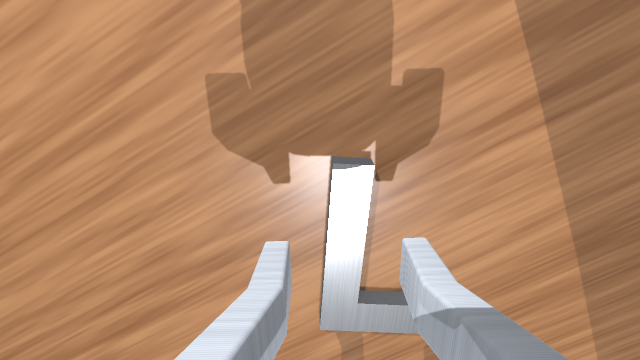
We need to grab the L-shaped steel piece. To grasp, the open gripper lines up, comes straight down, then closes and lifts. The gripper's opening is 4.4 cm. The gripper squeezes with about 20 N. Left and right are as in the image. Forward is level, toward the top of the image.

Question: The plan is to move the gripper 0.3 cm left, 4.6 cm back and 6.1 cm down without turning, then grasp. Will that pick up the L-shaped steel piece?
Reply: Yes

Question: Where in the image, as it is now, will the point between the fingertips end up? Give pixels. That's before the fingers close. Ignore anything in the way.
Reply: (330, 269)

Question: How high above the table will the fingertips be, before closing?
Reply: 0.3 cm

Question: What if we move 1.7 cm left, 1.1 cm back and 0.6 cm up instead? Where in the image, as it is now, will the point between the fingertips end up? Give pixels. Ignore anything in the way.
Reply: (303, 295)

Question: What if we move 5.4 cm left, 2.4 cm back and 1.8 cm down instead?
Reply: (226, 284)

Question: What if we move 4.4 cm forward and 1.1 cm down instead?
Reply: (346, 149)

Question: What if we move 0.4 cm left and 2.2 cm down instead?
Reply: (333, 234)

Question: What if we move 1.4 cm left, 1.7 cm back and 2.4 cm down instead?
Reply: (311, 263)

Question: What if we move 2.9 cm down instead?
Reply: (340, 227)
